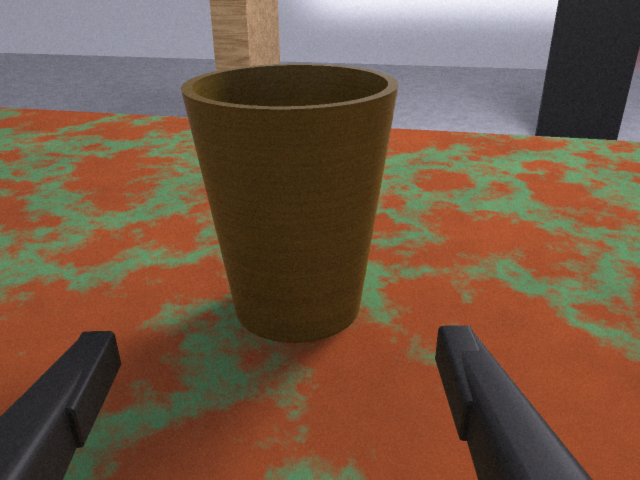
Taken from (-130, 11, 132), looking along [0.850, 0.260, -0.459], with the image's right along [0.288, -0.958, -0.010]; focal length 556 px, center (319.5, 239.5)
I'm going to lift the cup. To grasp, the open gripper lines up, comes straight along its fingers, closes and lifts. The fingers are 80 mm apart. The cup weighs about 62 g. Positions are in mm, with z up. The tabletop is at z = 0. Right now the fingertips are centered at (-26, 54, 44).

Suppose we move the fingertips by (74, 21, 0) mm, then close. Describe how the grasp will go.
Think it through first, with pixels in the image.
Open fingertips: (187, 219) and (400, 216)
Their height above the table: 44 mm
Way in: clear.
The fingers overlap it by 25 mm from their tips.
Width at the pads: 61 mm
Once gripped, the pads press on it about 20° from head-on.
Weight: about 62 g
Center of mass: (294, 209)
The pads can hold that.
Answer: It's held firmly, and lifts cleanly.

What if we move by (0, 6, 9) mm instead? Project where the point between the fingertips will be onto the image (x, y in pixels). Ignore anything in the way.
(254, 313)

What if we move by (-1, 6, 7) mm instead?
(253, 320)

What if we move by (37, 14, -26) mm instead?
(279, 332)
